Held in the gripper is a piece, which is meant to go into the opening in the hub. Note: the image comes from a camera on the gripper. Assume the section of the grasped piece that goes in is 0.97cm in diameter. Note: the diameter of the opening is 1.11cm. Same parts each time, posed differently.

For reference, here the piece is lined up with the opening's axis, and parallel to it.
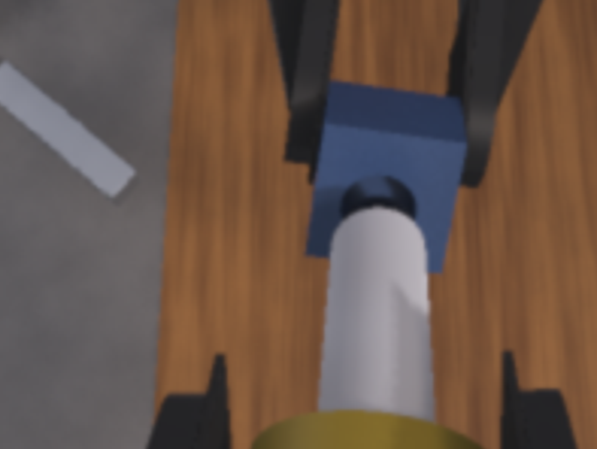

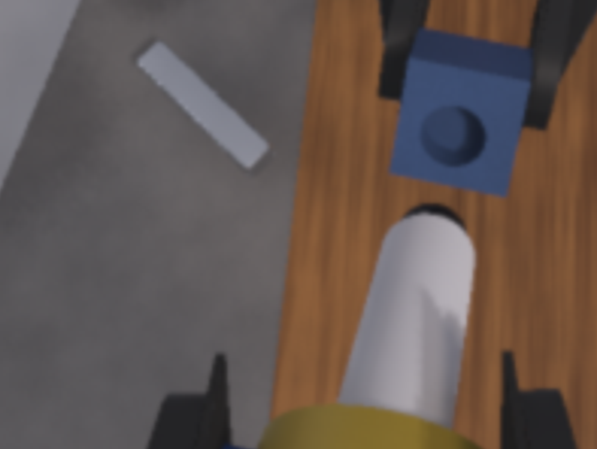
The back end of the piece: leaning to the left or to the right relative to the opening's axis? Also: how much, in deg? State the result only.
0 degrees
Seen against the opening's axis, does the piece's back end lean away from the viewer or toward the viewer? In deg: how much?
0 degrees
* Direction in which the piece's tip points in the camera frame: [0.14, -0.30, 0.94]
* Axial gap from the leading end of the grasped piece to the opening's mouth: 33.1 mm

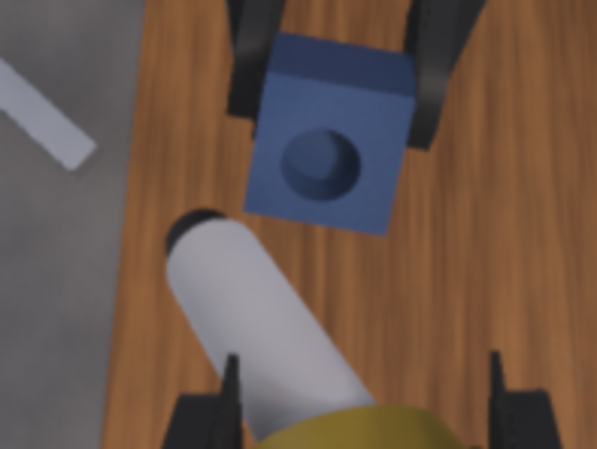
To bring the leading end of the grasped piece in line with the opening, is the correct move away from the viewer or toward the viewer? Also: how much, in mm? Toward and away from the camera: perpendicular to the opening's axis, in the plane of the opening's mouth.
Toward, 12.8 mm
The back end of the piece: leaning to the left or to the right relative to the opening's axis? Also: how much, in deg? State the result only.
Right, 25 degrees
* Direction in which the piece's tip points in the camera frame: [-0.44, -0.30, 0.85]
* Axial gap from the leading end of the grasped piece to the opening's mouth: 3.4 mm

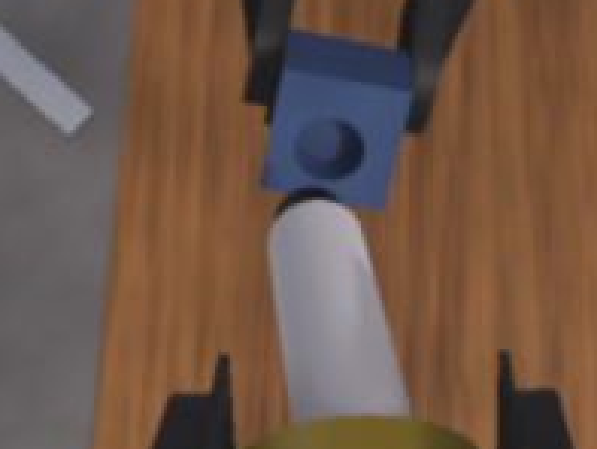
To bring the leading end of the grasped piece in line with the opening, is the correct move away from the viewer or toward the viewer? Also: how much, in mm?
Away, 0.8 mm
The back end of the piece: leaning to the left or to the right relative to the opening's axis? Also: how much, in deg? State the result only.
Right, 9 degrees
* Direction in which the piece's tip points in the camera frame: [-0.17, -0.36, 0.92]
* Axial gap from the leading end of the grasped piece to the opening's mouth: 20.9 mm

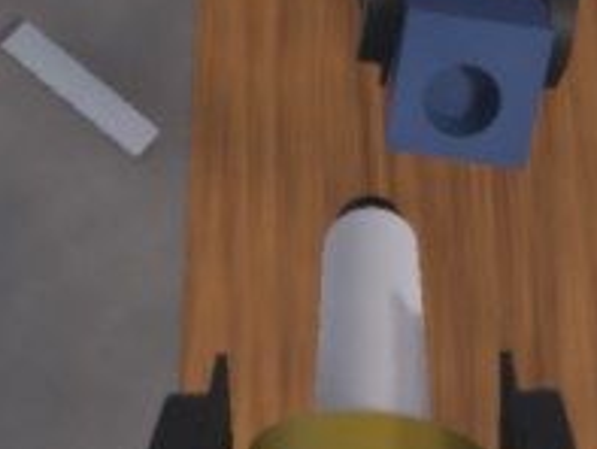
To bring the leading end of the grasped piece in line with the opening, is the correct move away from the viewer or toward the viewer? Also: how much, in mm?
Toward, 15.8 mm
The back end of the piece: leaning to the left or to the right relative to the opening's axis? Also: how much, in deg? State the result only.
Right, 1 degree
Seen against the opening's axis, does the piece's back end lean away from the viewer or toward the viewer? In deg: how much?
0 degrees
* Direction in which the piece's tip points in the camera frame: [-0.02, -0.33, 0.94]
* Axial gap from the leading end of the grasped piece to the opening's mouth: 4.7 mm

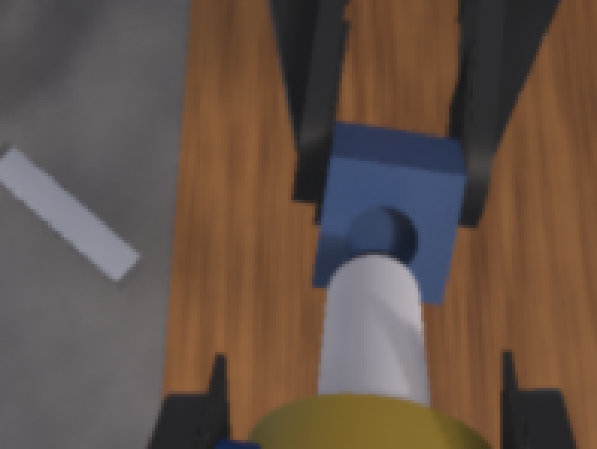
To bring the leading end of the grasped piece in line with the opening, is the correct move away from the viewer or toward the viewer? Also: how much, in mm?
Toward, 1.3 mm
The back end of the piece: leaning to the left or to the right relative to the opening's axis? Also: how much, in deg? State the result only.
Right, 1 degree
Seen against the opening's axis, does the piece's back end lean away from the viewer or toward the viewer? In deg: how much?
Toward, 6 degrees
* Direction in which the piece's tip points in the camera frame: [-0.01, -0.13, 0.99]
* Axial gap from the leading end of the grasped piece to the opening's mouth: 10.7 mm

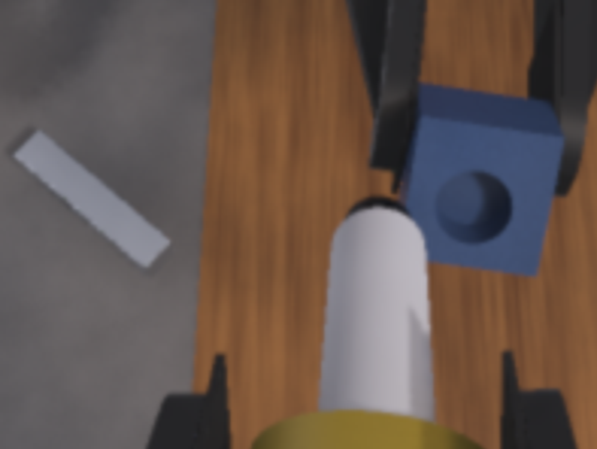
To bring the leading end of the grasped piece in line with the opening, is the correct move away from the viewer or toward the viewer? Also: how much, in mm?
Toward, 0.9 mm
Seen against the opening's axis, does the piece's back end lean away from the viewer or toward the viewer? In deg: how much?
Away, 5 degrees
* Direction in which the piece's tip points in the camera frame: [0.00, -0.33, 0.94]
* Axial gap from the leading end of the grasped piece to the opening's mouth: 1.4 mm

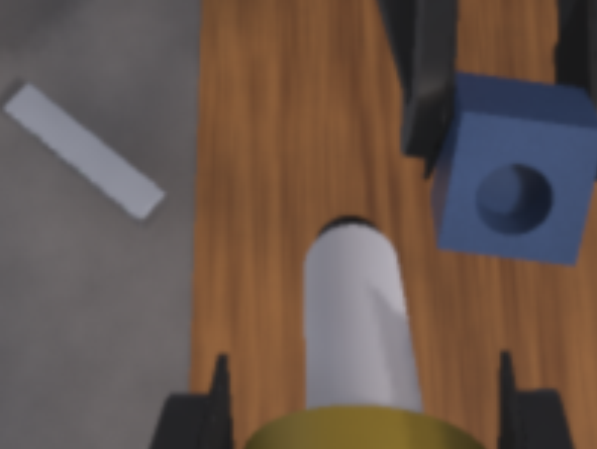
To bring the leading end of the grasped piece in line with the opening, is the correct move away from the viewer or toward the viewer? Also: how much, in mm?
Toward, 2.8 mm
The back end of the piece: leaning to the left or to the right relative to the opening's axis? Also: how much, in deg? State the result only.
Right, 3 degrees
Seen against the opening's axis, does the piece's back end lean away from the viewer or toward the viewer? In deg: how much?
Toward, 2 degrees
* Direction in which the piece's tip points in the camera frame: [-0.07, -0.26, 0.96]
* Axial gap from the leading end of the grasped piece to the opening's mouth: 1.0 mm
